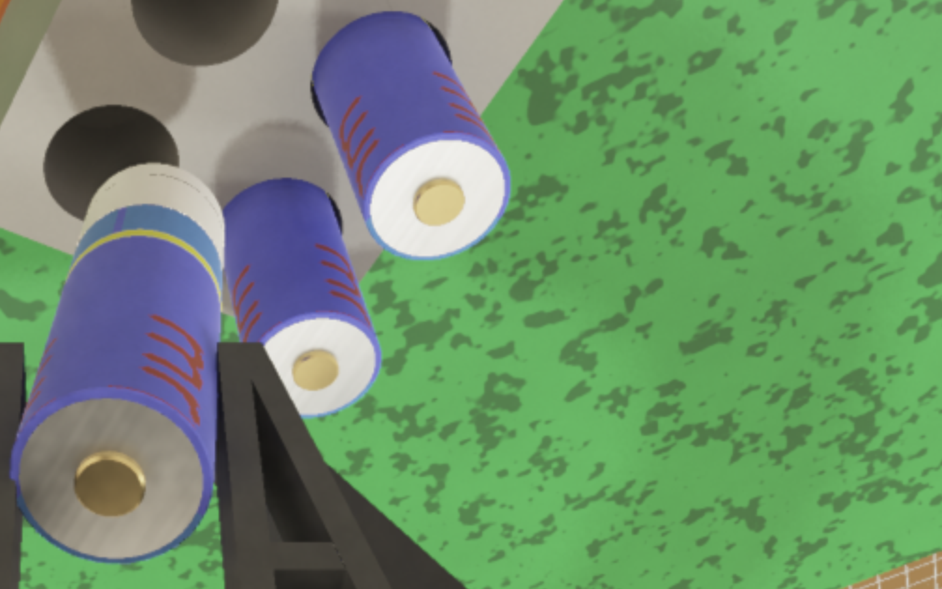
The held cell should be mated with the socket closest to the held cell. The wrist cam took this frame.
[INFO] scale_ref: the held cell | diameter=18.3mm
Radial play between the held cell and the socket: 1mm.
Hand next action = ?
Tilt the held cell's tail end 7 degrees right and 13 degrees away from the camera, pivoting on its tip. Shift the held cell 4.8 mm left and 4.4 mm away from the camera. Then push it straight in.
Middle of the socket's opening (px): (111, 167)
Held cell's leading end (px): (154, 230)
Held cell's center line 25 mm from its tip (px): (141, 304)
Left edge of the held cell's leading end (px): (86, 236)
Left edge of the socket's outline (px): (44, 176)
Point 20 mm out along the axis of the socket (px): (119, 240)
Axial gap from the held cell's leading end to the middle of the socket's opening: 25.7 mm
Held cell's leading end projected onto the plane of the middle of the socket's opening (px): (140, 136)
